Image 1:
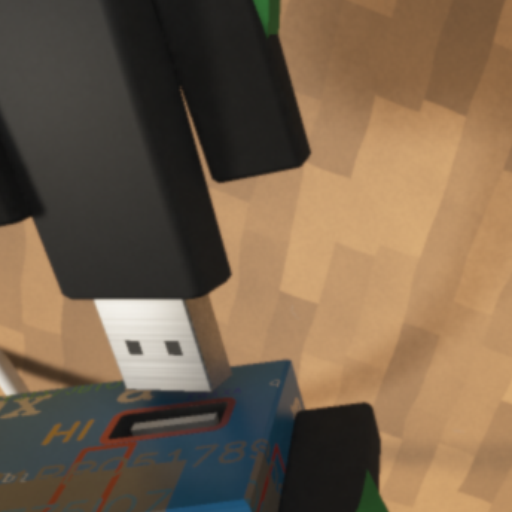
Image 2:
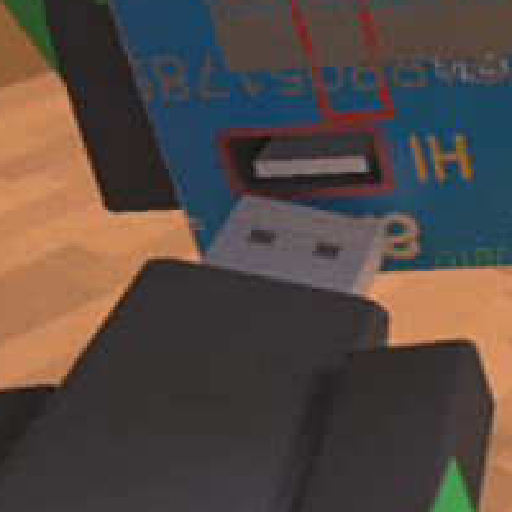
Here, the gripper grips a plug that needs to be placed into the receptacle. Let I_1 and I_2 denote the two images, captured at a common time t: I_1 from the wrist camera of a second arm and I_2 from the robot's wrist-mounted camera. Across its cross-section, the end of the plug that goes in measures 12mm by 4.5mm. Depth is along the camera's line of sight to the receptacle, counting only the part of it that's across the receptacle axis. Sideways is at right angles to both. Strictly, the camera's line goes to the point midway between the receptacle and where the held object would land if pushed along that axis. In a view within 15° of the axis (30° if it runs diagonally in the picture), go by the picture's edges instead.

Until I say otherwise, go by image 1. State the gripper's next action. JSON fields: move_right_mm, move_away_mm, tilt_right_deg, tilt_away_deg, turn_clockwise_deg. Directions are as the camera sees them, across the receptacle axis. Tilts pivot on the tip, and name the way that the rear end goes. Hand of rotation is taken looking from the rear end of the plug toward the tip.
{"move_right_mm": -2.6, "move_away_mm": -5.1, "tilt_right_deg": -2, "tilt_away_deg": -4, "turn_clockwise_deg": -18}

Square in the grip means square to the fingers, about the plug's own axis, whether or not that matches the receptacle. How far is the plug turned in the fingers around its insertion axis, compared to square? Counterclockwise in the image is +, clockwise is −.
-20°

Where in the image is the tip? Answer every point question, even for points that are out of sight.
(180, 382)

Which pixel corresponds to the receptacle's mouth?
(169, 420)

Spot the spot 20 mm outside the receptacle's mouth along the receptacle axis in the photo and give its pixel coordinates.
(104, 258)

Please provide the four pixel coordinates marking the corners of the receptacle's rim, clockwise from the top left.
(121, 415), (229, 401), (219, 425), (106, 440)

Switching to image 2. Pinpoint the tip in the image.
(314, 228)

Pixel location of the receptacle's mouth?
(305, 161)

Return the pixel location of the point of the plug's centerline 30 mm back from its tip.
(186, 464)

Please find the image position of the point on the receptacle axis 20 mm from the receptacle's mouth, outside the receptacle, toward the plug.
(218, 280)

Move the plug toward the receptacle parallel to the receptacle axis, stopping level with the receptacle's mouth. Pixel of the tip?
(319, 219)

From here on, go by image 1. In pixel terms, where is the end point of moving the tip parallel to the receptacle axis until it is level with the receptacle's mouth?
(184, 393)

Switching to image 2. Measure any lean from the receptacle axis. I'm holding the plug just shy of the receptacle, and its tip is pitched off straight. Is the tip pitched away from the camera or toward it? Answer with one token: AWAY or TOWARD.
TOWARD
